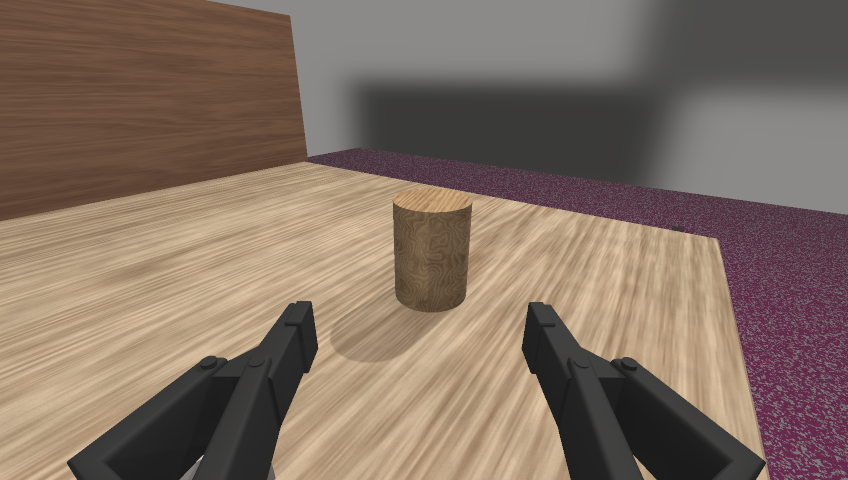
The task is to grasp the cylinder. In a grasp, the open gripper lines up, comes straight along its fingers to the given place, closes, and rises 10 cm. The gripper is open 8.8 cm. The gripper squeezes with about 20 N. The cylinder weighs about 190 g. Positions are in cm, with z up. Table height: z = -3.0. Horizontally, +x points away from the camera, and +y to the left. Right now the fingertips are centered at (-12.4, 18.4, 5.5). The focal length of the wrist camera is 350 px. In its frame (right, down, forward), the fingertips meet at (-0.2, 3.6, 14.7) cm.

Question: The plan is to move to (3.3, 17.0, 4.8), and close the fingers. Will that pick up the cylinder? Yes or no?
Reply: Yes
